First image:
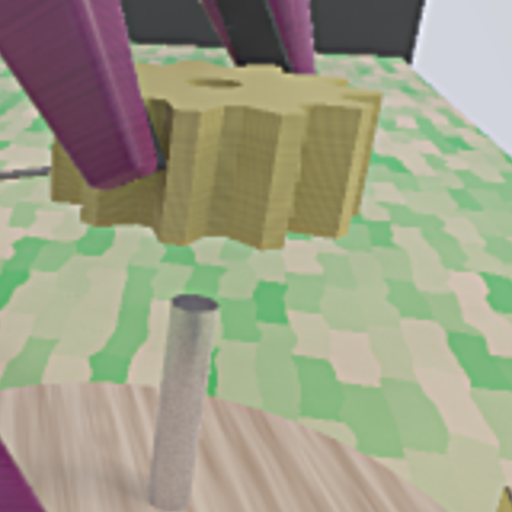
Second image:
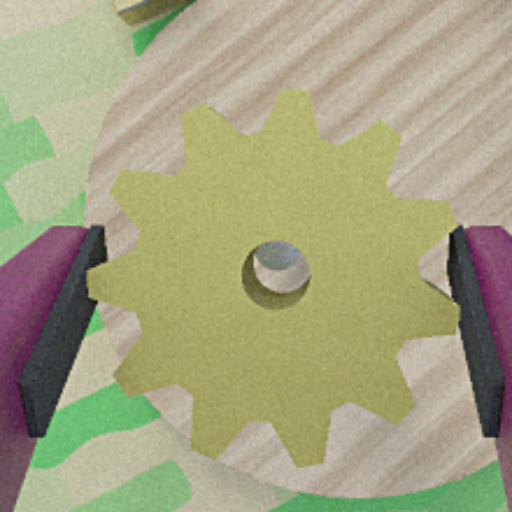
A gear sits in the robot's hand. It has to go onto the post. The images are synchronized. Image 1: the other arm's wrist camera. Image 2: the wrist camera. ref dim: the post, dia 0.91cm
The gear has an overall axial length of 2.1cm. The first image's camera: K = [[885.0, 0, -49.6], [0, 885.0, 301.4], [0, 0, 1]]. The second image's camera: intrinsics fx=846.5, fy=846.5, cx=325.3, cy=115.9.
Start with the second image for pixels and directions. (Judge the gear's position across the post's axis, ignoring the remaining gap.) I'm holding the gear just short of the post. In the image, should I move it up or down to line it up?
up
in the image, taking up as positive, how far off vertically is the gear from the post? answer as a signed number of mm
-1.1 mm
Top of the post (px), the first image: (194, 303)
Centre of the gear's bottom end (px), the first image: (197, 199)
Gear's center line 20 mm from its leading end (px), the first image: (212, 90)
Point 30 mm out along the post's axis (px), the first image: (215, 151)
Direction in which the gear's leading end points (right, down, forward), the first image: [-0.01, 0.92, 0.40]
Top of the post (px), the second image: (277, 247)
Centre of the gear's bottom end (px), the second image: (283, 262)
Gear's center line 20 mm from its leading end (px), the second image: (276, 274)
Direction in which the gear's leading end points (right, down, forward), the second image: [0.00, 0.08, 1.00]
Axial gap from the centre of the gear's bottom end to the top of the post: 21.2 mm
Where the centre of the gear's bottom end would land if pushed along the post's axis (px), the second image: (288, 253)
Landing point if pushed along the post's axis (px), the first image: (184, 304)
